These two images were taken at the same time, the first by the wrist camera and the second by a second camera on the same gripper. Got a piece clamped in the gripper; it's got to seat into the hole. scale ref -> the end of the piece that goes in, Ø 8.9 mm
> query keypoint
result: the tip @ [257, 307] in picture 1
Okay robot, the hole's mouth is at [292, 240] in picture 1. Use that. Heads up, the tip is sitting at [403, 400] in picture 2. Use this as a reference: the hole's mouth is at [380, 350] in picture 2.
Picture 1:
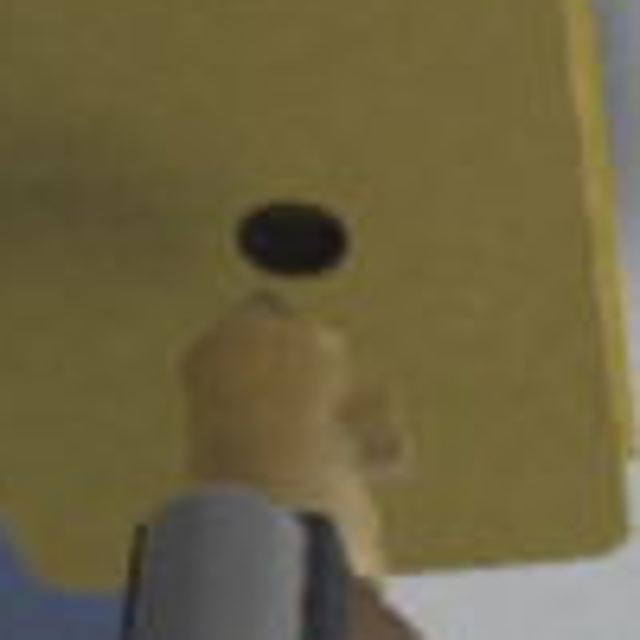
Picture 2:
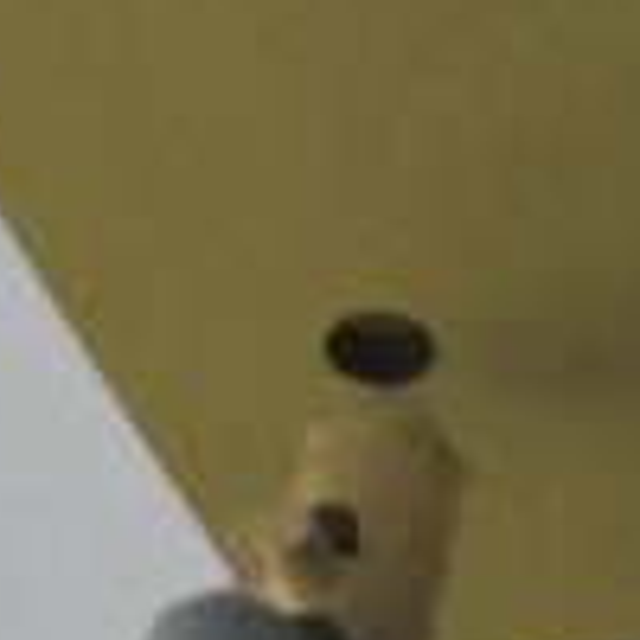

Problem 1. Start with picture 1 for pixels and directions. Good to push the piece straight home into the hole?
No. Tilt the piece's back end 9° left and 2° away from the camera, pivoting on its tip. Move the piece 2 mm right and 1 mm towards the camera. Then push it straight in.
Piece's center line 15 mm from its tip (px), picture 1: [275, 453]
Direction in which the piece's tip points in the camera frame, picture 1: [-0.17, -0.58, 0.79]
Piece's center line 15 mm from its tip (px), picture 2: [364, 553]
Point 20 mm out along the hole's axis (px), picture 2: [367, 543]
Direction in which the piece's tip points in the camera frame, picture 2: [0.15, -0.63, 0.76]
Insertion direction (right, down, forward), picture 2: [0.00, -0.60, 0.80]
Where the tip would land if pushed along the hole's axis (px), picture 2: [407, 340]
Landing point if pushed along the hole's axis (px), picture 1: [264, 247]

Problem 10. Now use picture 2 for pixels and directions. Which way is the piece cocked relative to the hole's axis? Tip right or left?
Right

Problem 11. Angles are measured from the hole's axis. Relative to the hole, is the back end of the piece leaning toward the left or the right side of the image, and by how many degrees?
Toward the left side, 9 degrees
